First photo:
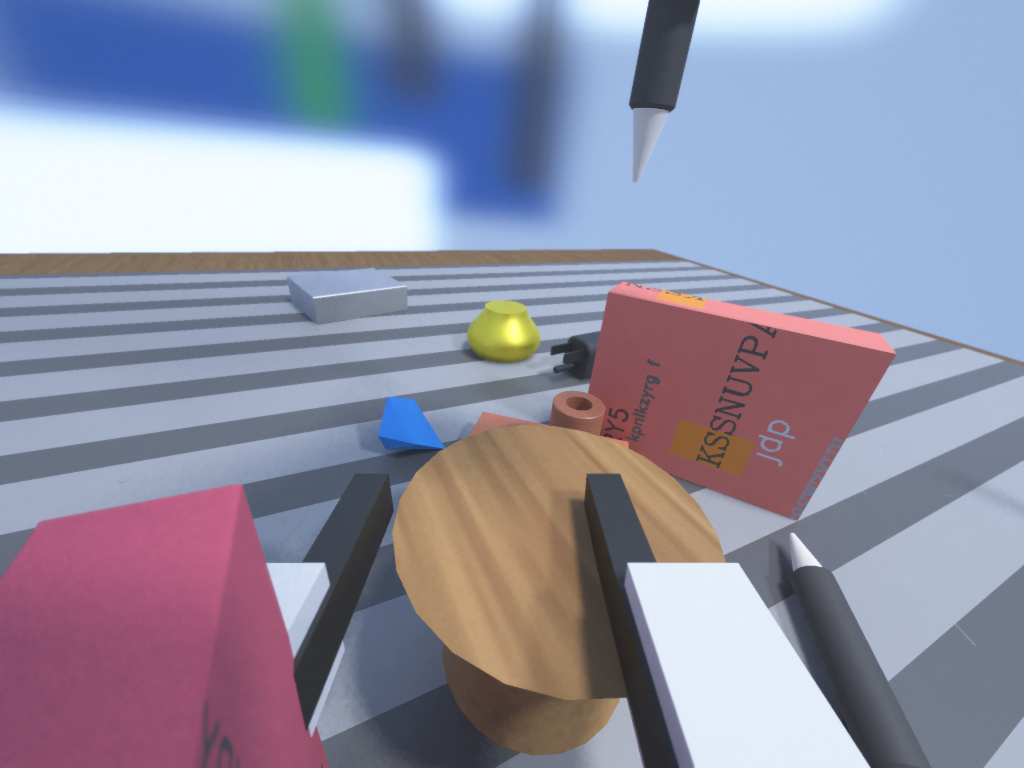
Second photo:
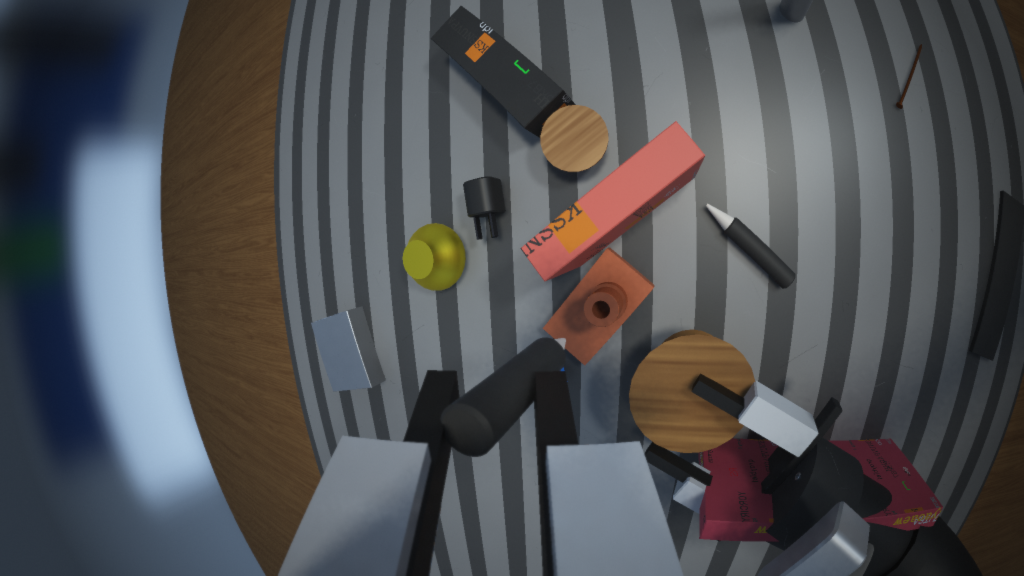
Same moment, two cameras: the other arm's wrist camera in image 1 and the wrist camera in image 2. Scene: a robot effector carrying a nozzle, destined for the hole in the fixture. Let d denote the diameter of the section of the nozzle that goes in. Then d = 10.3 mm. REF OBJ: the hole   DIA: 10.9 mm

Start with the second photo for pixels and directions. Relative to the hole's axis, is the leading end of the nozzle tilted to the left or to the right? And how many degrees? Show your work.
Leading end at (563, 340)
50 mm back along its center line: (510, 390)
If it were straight, that would be at (511, 391)
The difference has a component of 0.4 px to the left
At about 3.46 px/mm, that's 0.4 / 3.46 = 0.1 mm
Its tail end leans asin(0.1 / 50) = 0° that way
Answer: 0 degrees

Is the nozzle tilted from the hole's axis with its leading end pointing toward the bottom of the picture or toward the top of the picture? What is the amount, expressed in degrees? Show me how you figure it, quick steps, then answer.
Leading end at (563, 340)
50 mm back along its center line: (510, 390)
If it were straight, that would be at (511, 391)
The difference has a component of 1.4 px toward the top of the picture
At about 3.33 px/mm, that's 1.4 / 3.33 = 0.4 mm
Its tail end leans asin(0.4 / 50) = 0° that way
Answer: 0 degrees

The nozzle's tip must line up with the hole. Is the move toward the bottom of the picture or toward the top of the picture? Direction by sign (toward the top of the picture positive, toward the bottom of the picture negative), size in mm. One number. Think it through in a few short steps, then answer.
Leading end at (563, 340), hole at (601, 309)
Gap along the axis ≈ 81.7 mm
Pushed straight in, it lands at (601, 301)
Its miss has a component of 8.5 px toward the top of the picture
Scale that way ≈ 1.66 px/mm
Offset = 8.5 / 1.66 = 5.1 mm
Answer: -5.1
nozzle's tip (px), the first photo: (635, 182)
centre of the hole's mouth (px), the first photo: (579, 403)
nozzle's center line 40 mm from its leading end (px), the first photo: (670, 17)
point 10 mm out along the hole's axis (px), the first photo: (583, 382)
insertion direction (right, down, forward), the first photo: [-0.09, 0.87, 0.48]
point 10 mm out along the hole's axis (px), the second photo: (597, 313)
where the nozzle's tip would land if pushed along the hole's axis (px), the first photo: (589, 401)
